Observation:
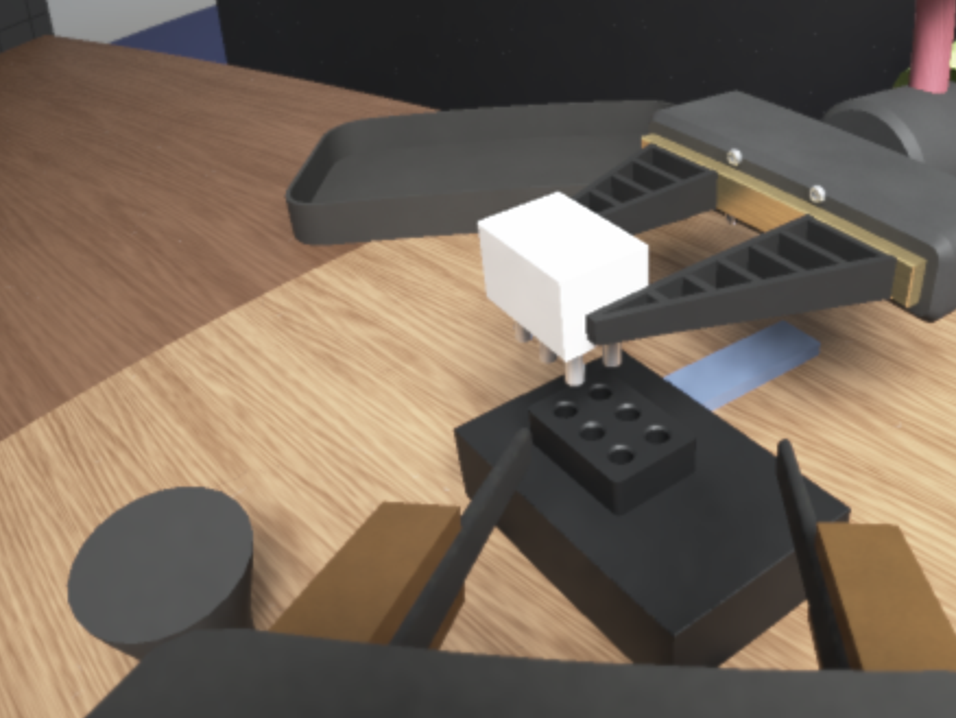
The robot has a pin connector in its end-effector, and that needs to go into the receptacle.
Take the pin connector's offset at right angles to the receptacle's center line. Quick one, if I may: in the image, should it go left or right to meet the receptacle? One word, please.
right

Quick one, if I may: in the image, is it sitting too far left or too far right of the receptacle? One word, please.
left

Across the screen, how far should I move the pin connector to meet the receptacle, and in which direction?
10.4 mm to the right

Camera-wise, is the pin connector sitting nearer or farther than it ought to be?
farther

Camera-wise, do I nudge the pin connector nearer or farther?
nearer
